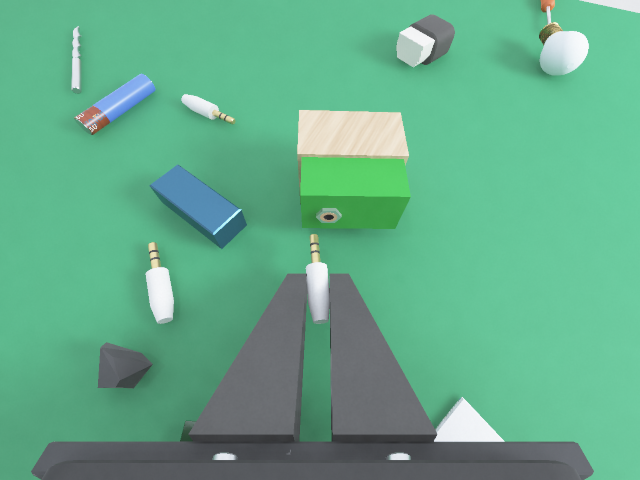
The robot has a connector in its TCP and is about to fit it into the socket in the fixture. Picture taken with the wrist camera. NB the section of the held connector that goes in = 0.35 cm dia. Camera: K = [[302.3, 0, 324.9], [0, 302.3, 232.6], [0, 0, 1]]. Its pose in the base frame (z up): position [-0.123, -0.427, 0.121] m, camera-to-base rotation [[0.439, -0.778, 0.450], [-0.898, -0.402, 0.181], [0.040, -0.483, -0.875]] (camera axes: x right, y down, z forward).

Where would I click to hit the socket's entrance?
(328, 217)

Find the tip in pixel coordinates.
(313, 235)

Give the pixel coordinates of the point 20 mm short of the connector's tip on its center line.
(317, 281)

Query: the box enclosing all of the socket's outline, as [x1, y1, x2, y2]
[323, 214, 333, 219]

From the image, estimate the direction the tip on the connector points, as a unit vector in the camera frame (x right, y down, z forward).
[-0.09, -0.86, 0.51]

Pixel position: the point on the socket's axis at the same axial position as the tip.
(328, 228)

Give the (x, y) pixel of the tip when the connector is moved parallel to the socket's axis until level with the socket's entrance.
(313, 224)

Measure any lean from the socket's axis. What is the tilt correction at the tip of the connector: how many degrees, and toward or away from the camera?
2° toward the camera

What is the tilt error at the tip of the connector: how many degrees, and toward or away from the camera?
2° away from the camera

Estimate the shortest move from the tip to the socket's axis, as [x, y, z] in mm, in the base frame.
[2.6, -5.2, 5.9]

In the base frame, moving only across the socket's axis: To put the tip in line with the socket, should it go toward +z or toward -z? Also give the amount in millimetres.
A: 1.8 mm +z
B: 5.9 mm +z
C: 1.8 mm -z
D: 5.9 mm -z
B

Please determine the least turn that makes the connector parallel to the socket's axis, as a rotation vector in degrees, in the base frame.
[1, -2, -4]

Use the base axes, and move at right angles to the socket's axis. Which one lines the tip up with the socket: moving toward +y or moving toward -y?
-y

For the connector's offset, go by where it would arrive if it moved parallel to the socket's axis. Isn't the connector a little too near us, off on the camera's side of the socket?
No

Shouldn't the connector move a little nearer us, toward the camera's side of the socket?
Yes
